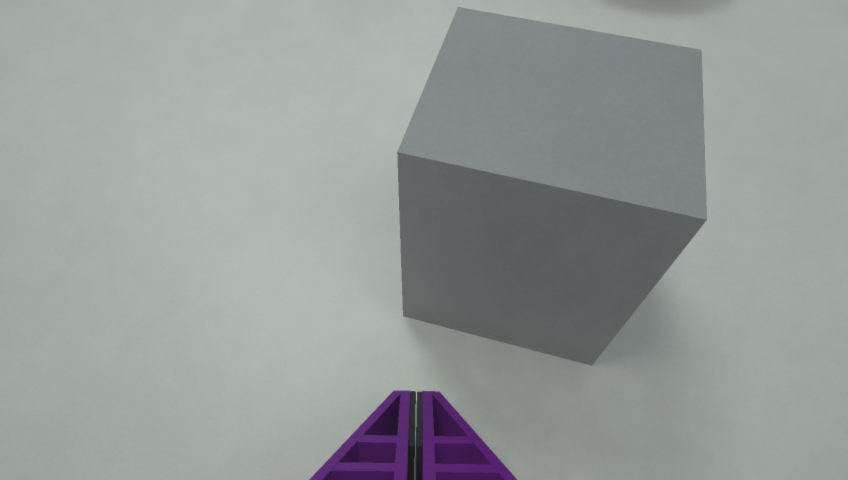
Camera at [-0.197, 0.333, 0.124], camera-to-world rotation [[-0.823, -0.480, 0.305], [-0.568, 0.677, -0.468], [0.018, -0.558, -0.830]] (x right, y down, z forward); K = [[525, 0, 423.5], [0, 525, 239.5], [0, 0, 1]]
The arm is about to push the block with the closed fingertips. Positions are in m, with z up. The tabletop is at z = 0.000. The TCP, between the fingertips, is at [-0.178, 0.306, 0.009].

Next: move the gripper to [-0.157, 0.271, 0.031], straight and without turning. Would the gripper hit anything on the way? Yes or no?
Yes
